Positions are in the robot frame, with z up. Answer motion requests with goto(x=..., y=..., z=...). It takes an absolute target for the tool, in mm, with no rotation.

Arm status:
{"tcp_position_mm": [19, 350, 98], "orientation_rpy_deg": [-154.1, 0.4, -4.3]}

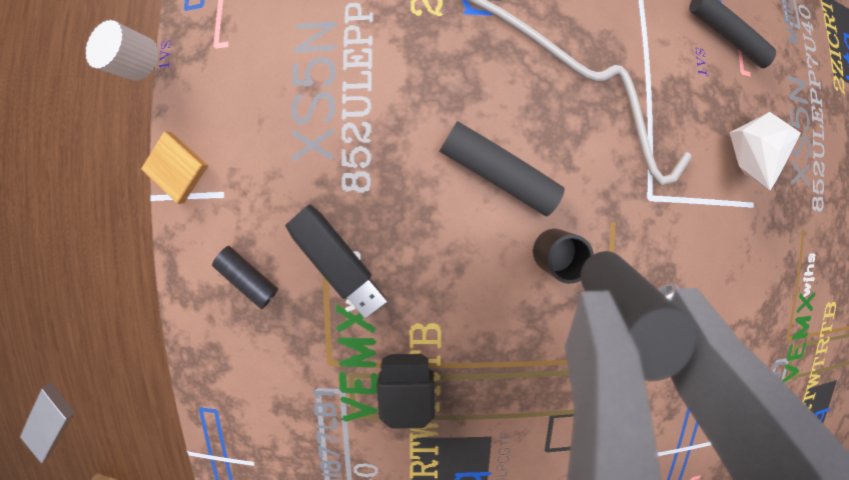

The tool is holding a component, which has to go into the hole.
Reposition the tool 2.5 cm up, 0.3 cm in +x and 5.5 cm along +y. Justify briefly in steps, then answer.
Now at [19, 350, 98]
Move by [3, 55, 25]
x: 19 + 3 = 22
y: 350 + 55 = 405
z: 98 + 25 = 123
Answer: goto(x=22, y=405, z=123)
